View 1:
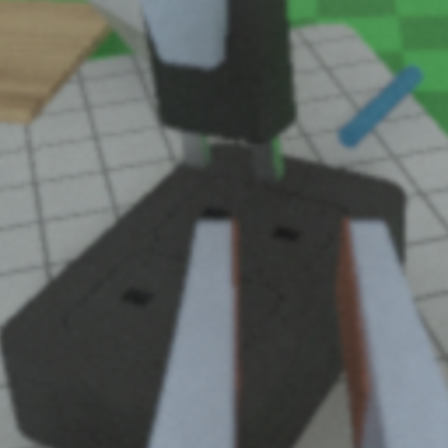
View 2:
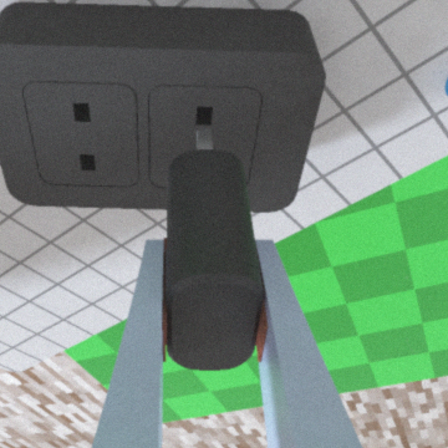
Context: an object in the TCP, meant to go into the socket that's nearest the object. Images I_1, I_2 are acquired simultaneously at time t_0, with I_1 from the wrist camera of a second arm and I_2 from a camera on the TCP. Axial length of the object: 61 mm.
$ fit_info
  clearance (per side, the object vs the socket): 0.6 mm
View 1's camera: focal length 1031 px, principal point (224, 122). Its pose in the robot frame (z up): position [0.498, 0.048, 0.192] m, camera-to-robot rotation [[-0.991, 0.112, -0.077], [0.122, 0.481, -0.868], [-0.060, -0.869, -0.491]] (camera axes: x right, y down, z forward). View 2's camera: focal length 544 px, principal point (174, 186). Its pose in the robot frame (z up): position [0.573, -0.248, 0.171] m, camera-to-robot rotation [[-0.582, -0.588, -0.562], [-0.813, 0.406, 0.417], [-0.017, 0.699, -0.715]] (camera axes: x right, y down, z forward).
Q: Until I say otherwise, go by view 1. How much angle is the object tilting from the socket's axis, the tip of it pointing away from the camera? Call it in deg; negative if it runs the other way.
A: -2.6
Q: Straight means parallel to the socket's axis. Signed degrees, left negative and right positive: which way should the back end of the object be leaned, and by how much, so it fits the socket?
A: +2.5°
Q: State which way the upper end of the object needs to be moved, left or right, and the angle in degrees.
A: Right, 2.5 degrees
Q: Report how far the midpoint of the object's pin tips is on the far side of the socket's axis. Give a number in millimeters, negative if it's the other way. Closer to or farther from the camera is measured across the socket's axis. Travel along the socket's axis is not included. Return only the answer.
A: +1.8
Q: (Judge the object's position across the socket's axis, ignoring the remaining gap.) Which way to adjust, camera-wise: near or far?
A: Near.
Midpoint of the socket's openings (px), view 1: (251, 223)
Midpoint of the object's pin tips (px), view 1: (233, 170)
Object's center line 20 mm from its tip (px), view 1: (225, 104)
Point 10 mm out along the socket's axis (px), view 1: (249, 193)
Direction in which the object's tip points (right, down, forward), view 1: [0.10, 0.89, 0.45]
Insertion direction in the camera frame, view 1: [0.06, 0.87, 0.49]
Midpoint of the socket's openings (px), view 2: (202, 142)
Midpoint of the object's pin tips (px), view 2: (202, 165)
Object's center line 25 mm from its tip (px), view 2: (205, 221)
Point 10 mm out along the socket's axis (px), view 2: (202, 161)
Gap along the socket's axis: 16.6 mm
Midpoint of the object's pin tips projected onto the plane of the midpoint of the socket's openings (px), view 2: (201, 132)
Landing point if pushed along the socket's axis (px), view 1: (236, 221)
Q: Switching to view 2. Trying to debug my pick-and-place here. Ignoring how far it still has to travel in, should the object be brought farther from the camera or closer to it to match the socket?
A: Farther
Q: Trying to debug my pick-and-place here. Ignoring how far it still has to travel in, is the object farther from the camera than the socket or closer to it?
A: Closer
